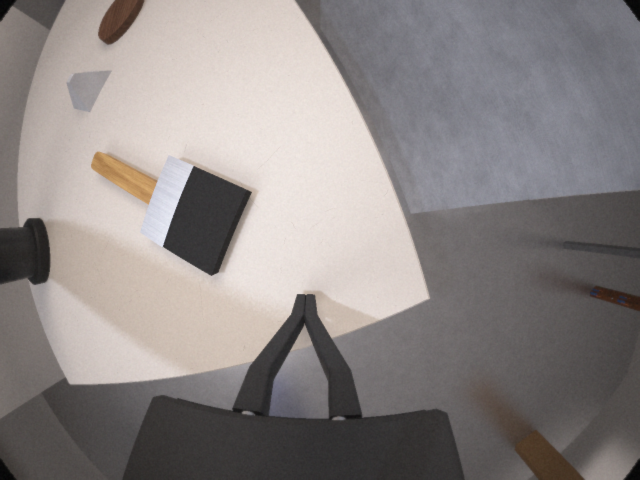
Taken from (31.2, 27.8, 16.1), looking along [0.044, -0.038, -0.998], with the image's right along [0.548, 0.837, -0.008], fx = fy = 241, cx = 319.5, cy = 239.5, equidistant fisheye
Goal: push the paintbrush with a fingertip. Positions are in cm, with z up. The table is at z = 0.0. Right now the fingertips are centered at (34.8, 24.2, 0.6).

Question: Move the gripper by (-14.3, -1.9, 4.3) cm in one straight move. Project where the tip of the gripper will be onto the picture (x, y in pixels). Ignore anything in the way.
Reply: (148, 129)

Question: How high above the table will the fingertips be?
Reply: 4.9 cm

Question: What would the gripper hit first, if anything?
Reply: Nothing

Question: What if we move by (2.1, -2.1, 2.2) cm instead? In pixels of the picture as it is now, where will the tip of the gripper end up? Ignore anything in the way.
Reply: (294, 354)

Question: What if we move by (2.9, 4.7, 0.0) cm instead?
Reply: (387, 297)
